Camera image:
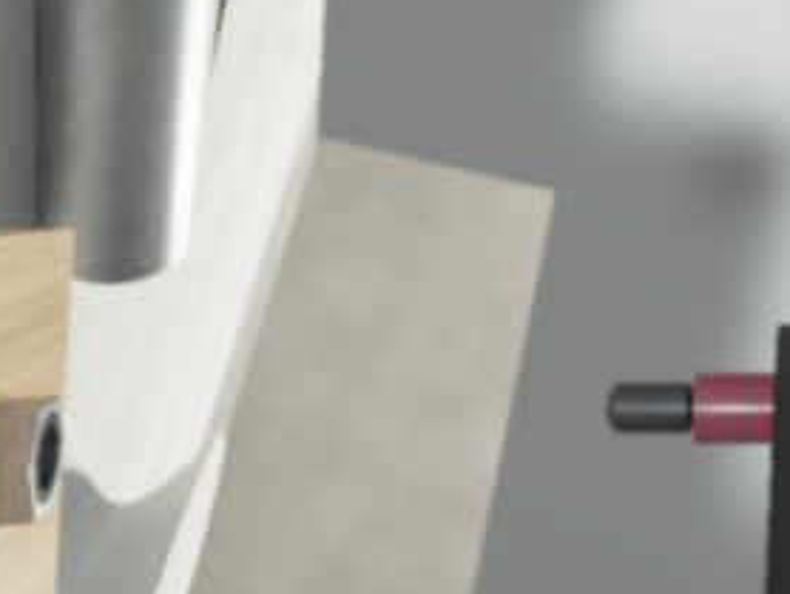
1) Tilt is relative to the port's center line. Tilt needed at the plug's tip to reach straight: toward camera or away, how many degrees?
Toward, 20°

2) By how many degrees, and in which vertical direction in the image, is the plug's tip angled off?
4° up

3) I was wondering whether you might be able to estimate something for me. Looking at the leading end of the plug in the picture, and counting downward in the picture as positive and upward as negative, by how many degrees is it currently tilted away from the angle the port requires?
-4°

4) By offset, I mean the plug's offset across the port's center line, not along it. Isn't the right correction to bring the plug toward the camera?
Yes

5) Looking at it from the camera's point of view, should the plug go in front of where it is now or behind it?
front

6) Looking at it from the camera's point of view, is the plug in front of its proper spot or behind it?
behind

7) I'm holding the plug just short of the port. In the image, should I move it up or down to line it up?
down
